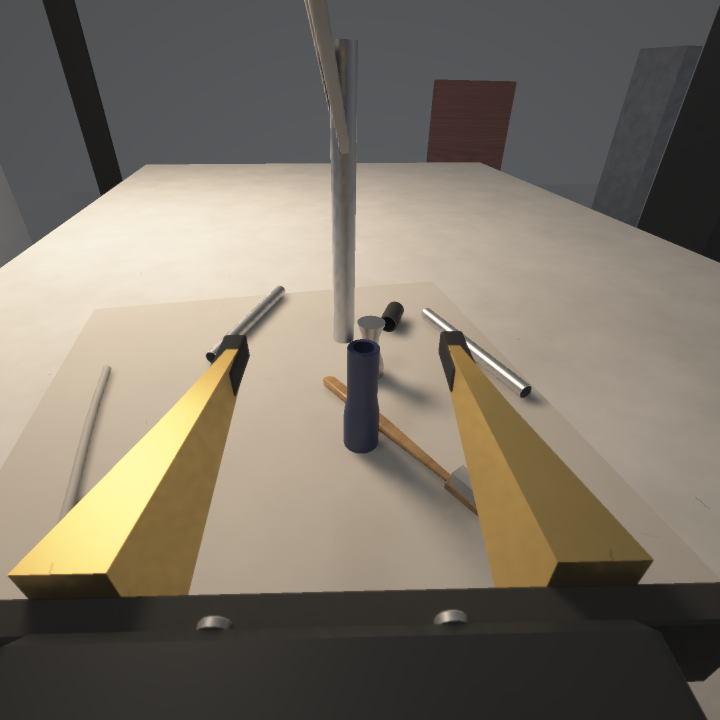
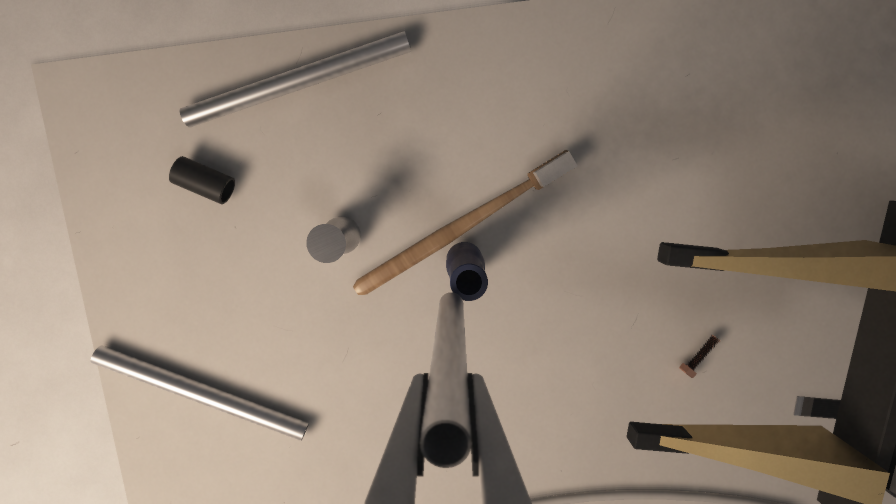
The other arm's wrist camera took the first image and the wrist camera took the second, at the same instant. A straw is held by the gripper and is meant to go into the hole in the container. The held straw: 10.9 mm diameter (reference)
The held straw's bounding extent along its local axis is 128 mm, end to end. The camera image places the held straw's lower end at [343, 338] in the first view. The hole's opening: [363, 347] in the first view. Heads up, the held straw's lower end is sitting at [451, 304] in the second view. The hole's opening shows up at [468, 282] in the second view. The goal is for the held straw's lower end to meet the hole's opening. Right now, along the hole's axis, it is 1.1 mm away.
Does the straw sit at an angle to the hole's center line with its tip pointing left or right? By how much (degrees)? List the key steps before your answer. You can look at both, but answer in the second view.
Tip at [451, 304]
50 mm back along its center line: [449, 336]
If it were straight, that would be at [452, 336]
The difference has a component of 2.1 px left
At about 2.79 px/mm, that's 2.1 / 2.79 = 0.8 mm
Its rear end leans asin(0.8 / 50) = 1° that way, so its tip points right
Final answer: right, 1°
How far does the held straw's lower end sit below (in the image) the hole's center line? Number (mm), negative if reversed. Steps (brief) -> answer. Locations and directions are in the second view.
Tip at [451, 304], hole at [468, 282]
Gap along the axis ≈ 1.1 mm
Pushed straight in, it lands at [451, 303]
Its miss has a component of 21.0 px down in the image
Scale that way ≈ 2.17 px/mm
Offset = 21.0 / 2.17 = 9.7 mm
Final answer: 9.7
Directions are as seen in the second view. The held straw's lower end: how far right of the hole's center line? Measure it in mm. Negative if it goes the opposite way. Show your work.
Tip at [451, 304], hole at [468, 282]
Gap along the axis ≈ 1.1 mm
Pushed straight in, it lands at [451, 303]
Its miss has a component of 17.7 px left
Scale that way ≈ 2.21 px/mm
Offset = 17.7 / 2.21 = 8.0 mm
Final answer: -8.0
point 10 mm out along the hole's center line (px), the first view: [364, 330]
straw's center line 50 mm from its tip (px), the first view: [343, 246]
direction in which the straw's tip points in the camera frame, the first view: [-0.02, 0.84, 0.54]
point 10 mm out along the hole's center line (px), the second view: [469, 287]
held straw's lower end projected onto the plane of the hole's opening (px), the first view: [343, 340]
